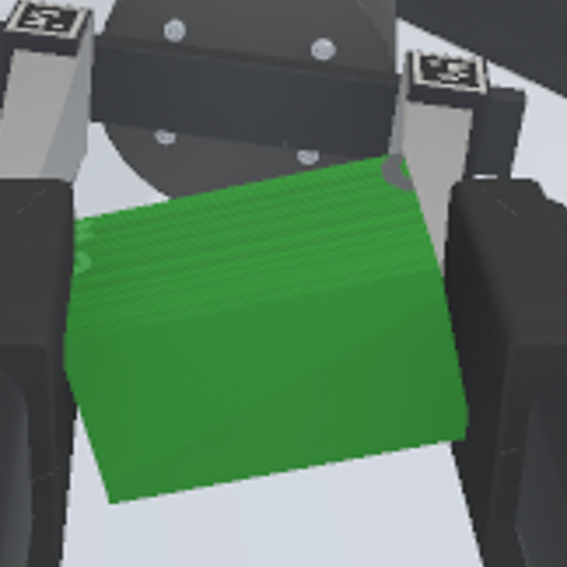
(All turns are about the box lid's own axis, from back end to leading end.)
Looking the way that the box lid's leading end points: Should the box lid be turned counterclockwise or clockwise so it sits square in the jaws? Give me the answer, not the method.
clockwise

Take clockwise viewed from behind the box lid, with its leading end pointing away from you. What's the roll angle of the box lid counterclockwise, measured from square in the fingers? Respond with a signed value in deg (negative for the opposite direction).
13.4

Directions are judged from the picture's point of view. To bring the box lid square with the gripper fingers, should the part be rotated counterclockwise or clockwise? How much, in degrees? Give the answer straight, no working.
13.4° clockwise

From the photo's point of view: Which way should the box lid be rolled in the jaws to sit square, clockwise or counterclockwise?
clockwise

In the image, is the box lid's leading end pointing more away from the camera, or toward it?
away
